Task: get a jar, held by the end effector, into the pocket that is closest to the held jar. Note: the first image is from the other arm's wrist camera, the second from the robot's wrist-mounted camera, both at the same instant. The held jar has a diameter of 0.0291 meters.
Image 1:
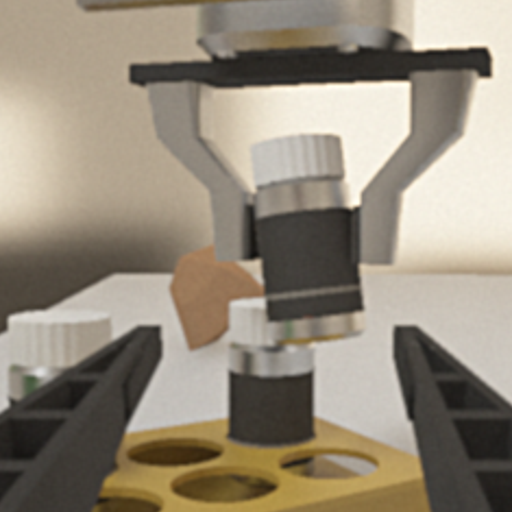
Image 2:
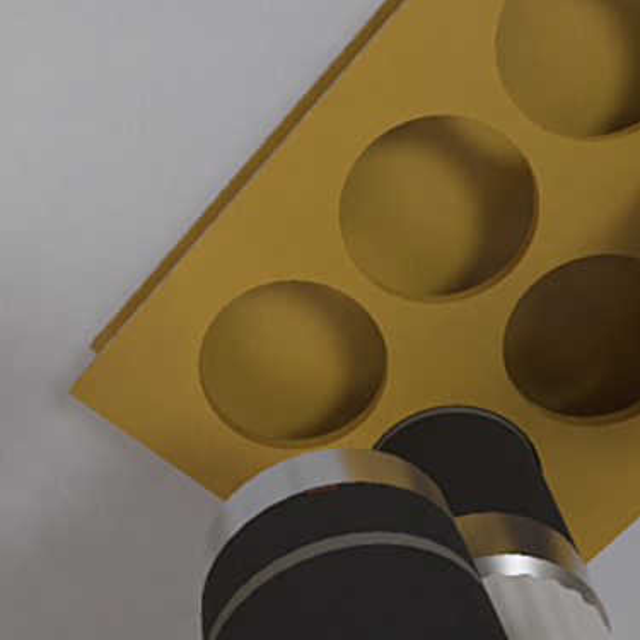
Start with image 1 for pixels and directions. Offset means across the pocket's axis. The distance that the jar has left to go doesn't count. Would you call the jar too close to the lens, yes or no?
No
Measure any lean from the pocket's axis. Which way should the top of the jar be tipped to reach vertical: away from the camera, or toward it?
toward
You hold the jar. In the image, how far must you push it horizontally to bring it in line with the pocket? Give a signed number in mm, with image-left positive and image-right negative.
-3.3 mm
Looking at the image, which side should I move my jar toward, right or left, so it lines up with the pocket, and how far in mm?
Right, 3.3 mm
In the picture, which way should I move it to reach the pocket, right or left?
right
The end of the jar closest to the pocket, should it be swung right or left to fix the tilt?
It should be swung left.
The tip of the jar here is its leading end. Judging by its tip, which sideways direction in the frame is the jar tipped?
Right
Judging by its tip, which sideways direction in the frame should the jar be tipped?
Left
